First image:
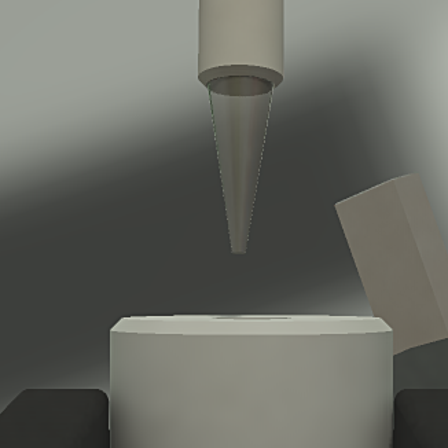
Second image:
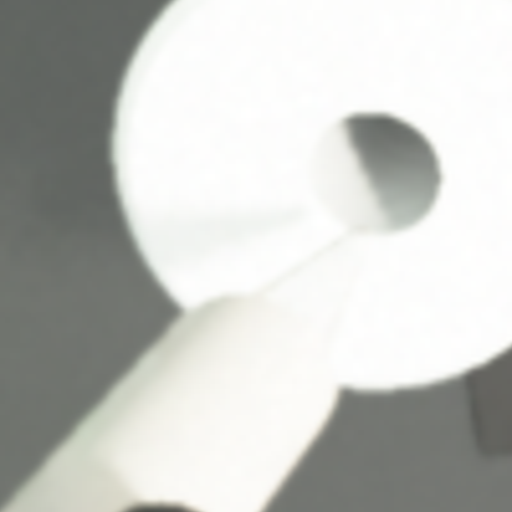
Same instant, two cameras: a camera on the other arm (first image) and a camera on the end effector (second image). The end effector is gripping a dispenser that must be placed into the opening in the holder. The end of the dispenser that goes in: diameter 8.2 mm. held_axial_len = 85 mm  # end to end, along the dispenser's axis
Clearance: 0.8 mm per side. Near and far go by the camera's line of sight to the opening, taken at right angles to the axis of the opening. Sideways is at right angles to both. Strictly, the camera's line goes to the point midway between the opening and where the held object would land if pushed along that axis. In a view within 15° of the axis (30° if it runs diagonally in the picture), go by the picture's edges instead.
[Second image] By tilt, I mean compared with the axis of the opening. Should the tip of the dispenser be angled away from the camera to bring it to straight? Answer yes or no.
yes
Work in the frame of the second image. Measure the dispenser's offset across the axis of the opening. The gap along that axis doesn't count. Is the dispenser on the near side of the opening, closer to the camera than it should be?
No
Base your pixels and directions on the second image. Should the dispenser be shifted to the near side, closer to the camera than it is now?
Yes
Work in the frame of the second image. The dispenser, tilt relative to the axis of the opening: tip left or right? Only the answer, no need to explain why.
right
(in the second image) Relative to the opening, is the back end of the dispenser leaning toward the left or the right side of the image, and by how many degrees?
Toward the left side, 6 degrees
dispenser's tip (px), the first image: [238, 253]
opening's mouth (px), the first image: [251, 318]
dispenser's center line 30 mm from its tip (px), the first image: [241, 15]
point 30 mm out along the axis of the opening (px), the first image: [251, 71]
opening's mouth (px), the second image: [376, 174]
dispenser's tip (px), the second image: [361, 235]
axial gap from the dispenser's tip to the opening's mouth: 7.9 mm
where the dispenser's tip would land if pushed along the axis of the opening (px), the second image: [381, 194]
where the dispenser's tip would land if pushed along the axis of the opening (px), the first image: [238, 318]
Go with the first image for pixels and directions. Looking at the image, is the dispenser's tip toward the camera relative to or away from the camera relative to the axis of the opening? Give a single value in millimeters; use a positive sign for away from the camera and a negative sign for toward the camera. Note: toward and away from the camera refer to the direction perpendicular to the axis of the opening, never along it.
-0.1
